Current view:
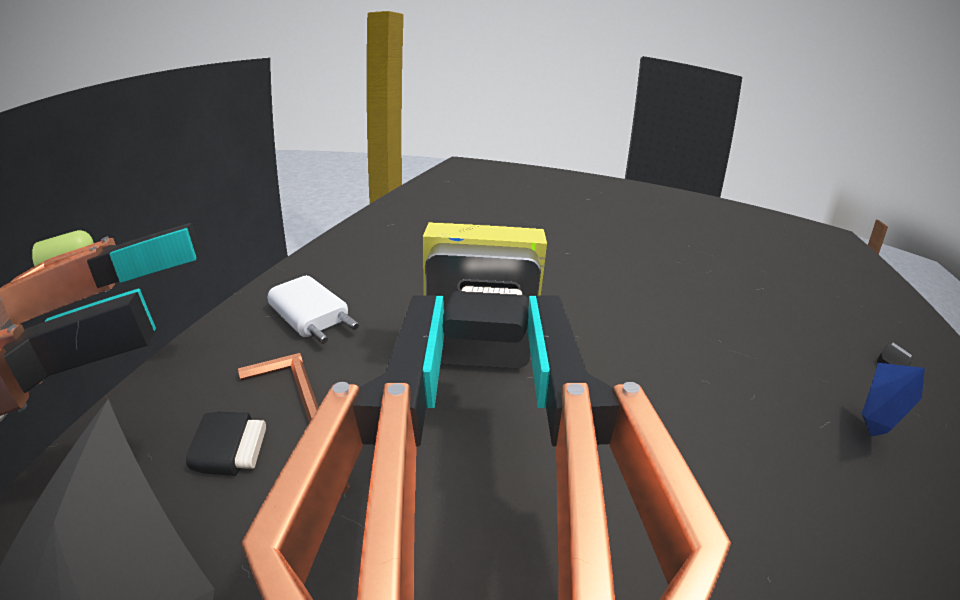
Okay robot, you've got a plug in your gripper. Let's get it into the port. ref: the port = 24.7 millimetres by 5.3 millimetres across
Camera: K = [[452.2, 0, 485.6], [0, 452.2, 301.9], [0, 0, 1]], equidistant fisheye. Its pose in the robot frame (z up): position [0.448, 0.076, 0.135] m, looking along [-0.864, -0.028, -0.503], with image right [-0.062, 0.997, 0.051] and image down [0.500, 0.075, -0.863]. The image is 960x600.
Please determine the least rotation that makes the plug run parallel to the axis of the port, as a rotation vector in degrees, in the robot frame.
[0, 0, 5]
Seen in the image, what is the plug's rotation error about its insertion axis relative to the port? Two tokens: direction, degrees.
anticlockwise 3
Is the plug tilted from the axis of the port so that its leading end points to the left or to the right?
right
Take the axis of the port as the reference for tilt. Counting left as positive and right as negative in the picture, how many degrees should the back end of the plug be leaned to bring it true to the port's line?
-5°
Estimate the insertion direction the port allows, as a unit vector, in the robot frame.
[-1.00, -0.03, 0.00]
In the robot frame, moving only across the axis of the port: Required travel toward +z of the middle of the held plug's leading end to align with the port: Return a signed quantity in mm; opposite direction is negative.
-3
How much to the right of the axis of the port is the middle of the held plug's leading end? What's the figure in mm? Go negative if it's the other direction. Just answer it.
1
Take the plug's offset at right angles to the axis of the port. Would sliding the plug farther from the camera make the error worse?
No
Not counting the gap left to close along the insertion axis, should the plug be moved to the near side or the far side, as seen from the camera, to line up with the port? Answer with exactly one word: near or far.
far
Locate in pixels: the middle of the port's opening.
(489, 287)
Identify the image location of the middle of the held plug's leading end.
(491, 292)
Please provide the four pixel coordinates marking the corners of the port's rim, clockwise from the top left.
(460, 280), (518, 284), (517, 295), (459, 291)
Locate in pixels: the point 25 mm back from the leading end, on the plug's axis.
(483, 326)
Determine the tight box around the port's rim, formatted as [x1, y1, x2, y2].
[459, 280, 518, 295]
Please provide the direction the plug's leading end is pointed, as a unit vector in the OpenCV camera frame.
[0.12, -0.49, 0.86]
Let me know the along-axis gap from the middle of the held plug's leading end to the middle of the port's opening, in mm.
9 mm
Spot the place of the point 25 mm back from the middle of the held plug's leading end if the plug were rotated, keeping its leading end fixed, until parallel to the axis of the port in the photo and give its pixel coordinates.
(490, 327)
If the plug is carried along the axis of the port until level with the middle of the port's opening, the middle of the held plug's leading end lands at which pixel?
(492, 282)
